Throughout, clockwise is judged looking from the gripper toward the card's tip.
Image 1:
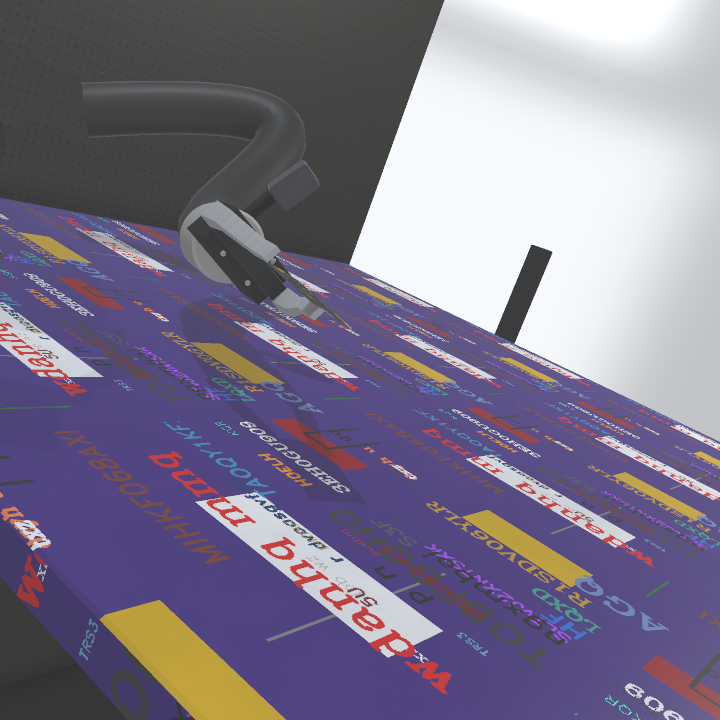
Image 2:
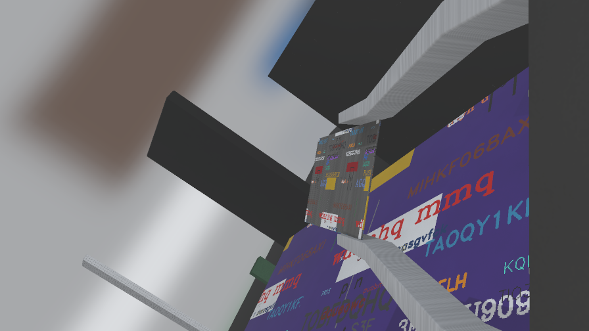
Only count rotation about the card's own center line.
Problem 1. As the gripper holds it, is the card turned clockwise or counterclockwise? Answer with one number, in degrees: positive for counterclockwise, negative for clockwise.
-9
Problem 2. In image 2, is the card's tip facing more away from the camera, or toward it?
Away
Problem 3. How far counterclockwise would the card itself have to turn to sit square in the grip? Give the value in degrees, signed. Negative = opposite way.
9
